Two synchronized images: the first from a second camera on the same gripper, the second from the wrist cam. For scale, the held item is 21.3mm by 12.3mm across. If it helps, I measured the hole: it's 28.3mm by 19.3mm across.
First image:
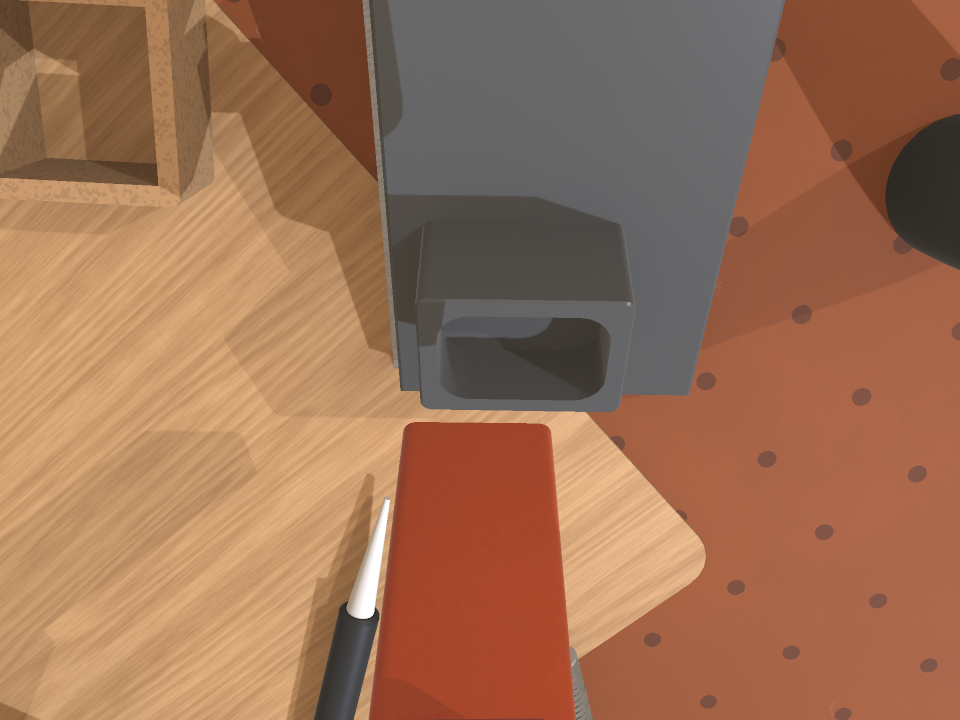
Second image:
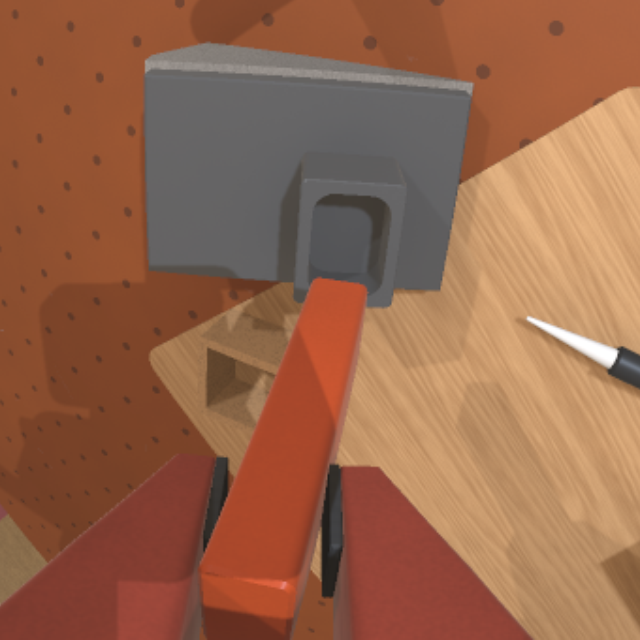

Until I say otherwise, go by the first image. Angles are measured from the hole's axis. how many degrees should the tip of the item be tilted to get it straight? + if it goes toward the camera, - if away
+10°
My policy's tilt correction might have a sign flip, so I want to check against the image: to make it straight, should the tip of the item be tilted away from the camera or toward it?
The tip should be tilted toward the camera.
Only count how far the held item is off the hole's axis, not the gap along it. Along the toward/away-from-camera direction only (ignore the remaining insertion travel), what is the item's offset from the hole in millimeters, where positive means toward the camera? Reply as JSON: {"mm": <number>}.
{"mm": 3.2}
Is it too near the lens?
Yes
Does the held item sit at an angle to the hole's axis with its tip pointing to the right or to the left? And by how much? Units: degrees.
Left, 1°
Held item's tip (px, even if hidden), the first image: (477, 452)
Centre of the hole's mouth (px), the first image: (522, 360)
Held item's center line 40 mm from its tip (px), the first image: (473, 688)
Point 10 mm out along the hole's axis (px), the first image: (523, 405)
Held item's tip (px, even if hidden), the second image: (336, 320)
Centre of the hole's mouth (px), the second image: (348, 247)
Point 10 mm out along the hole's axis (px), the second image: (350, 267)
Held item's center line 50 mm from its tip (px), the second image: (287, 483)
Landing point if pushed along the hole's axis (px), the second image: (334, 271)
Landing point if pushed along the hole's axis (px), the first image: (479, 346)
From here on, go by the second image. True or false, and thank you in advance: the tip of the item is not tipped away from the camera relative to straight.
False
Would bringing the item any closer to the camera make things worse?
No
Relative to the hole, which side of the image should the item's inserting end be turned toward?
Left
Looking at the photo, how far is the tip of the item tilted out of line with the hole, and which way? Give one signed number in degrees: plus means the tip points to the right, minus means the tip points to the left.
10°
